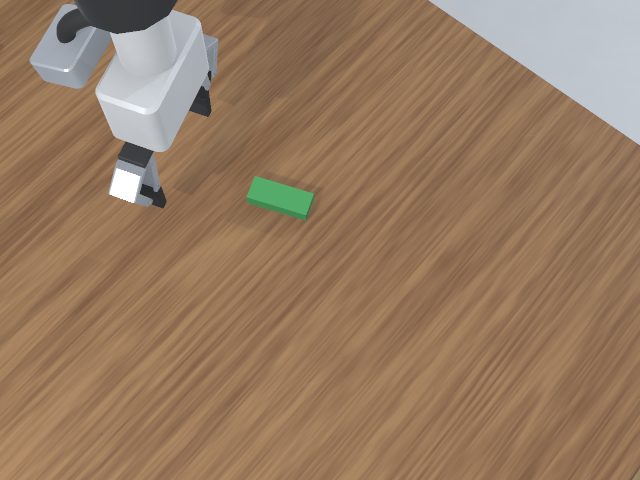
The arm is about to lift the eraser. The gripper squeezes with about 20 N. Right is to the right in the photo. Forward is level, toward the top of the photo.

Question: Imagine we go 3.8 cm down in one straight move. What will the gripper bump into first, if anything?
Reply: The table
